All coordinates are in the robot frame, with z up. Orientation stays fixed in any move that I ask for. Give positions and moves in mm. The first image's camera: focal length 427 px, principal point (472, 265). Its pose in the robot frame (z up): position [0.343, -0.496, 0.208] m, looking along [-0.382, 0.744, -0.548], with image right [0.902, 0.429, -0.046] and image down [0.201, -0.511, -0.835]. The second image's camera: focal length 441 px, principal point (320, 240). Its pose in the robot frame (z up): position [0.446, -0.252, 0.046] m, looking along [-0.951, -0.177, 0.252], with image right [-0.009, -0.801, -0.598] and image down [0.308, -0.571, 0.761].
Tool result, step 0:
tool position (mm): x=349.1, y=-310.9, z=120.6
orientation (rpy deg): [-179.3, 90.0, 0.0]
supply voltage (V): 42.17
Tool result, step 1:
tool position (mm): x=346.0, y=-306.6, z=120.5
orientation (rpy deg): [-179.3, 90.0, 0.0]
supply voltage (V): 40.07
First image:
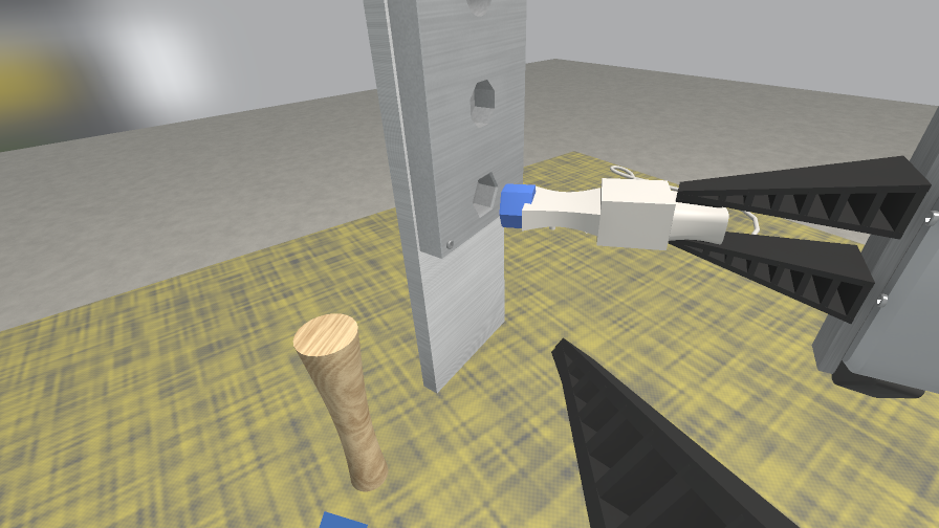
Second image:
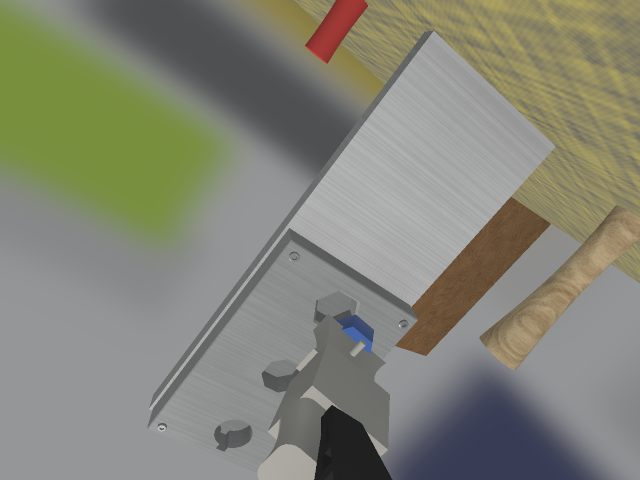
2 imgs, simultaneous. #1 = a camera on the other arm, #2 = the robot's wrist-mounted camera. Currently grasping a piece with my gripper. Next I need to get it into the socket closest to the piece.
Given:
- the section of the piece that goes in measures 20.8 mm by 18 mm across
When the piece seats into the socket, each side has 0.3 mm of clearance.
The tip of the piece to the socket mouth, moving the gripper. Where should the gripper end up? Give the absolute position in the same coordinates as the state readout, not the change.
x=333.2, y=-298.5, z=120.6

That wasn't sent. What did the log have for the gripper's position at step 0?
x=349.1, y=-310.9, z=120.6

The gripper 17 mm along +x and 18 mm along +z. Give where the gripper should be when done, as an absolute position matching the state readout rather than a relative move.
x=363.0, y=-306.6, z=138.5
